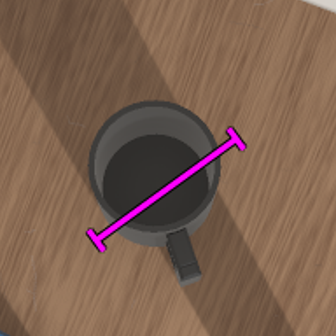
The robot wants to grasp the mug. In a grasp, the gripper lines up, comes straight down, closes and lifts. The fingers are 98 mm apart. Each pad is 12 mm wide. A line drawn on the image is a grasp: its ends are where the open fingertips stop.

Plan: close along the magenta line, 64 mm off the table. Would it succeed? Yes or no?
Yes
